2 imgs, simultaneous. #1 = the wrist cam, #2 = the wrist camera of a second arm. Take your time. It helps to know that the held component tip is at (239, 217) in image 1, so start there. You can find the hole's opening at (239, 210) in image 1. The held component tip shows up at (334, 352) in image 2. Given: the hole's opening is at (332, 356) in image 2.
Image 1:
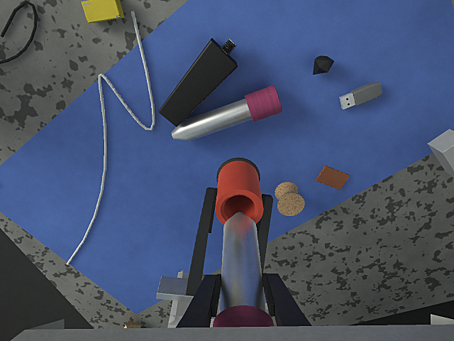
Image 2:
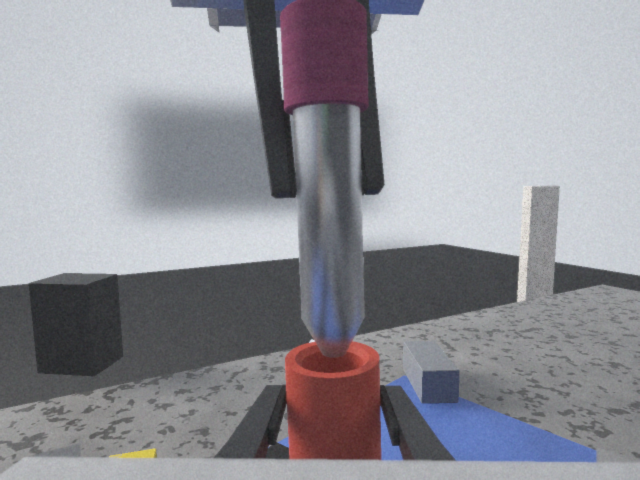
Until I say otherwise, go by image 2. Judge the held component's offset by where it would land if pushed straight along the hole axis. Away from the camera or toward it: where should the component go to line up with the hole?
Away from it
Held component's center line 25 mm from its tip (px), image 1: (240, 242)
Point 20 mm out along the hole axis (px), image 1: (239, 229)
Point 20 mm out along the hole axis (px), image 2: (330, 299)
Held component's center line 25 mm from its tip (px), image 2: (331, 278)
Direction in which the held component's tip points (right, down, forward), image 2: [0.04, 0.99, 0.12]
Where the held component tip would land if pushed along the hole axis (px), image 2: (334, 360)
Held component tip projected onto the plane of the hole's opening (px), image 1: (239, 214)
